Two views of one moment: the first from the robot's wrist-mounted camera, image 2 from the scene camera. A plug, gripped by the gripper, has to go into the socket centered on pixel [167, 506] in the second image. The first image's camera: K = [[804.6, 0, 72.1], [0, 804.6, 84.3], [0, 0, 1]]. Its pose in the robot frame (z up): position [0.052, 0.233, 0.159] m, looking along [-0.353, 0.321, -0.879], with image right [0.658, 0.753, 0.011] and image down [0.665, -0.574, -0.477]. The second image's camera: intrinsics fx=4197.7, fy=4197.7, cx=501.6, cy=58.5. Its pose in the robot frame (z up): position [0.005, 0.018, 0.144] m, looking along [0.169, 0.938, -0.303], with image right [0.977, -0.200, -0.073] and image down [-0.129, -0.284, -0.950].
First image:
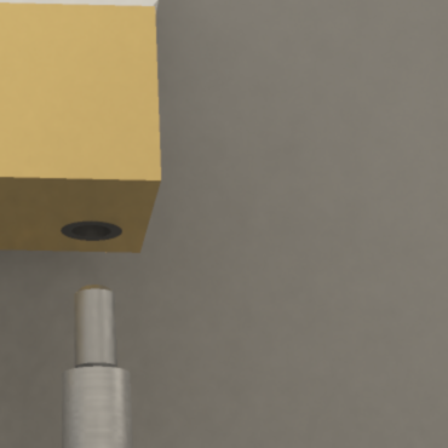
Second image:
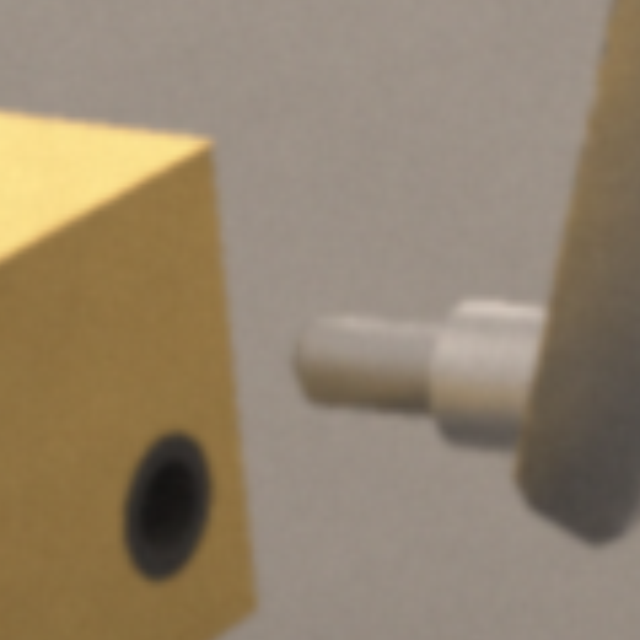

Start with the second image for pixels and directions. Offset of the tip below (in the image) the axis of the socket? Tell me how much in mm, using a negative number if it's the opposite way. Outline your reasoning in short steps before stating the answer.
Tip at [311, 360], socket at [167, 506]
Gap along the axis ≈ 11.9 mm
Pushed straight in, it lands at [151, 334]
Its miss has a component of 166.5 px toward the top of the picture
Scale that way ≈ 16.09 px/mm
Offset = 166.5 / 16.09 = 10.3 mm
Answer: -10.3
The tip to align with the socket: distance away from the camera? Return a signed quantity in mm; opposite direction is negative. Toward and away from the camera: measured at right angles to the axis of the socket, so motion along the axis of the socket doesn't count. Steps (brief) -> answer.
The second image: tip at [311, 360], socket at [167, 506]
The first image: tip at [94, 288], socket at [91, 231]
Let g be the gap along the axis, d the offset away from the second image's camera, and s the offset downward in the second image
s ≈ -10.4 mm
In the second image it looks 6.9 mm out along the axis: 0.83 g + 0.56 d + 0.01 s = 6.9
In the first image it looks 0.5 mm across the axis (right is positive): 0.88 d - 0.48 s = 0.5
Solving: g = 11.9 mm, d = -5.1 mm
Answer: 5.1
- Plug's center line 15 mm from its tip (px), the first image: [96, 407]
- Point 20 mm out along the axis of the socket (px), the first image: [90, 366]
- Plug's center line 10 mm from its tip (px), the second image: [452, 374]
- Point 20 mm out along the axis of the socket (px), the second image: [438, 556]
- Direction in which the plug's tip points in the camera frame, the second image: [-0.86, -0.05, 0.50]
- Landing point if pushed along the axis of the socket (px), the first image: [95, 205]
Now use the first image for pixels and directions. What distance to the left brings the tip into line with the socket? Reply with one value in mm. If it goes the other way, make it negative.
0.5
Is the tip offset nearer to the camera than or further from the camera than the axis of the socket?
Nearer
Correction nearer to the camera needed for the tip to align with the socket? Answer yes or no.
No
